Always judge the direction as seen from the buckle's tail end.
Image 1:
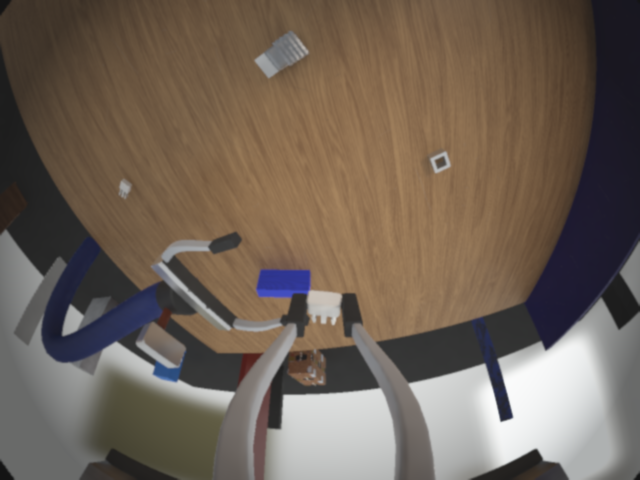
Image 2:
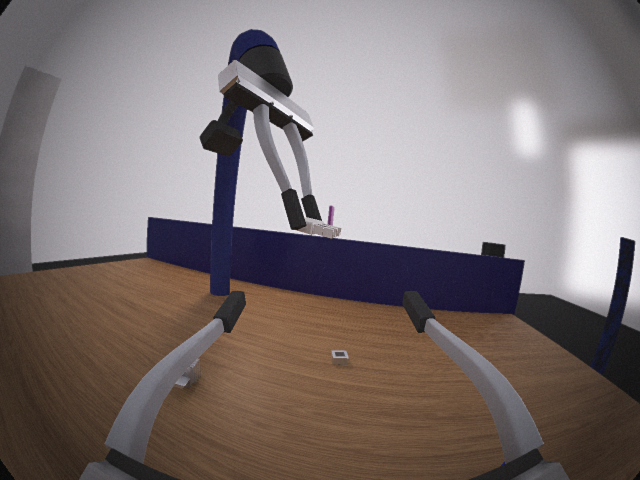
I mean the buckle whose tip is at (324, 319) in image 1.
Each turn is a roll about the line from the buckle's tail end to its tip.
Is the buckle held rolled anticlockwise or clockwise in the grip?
Clockwise
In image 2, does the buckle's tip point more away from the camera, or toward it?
Toward
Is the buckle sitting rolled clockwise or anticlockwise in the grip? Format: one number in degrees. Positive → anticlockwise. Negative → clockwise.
-7
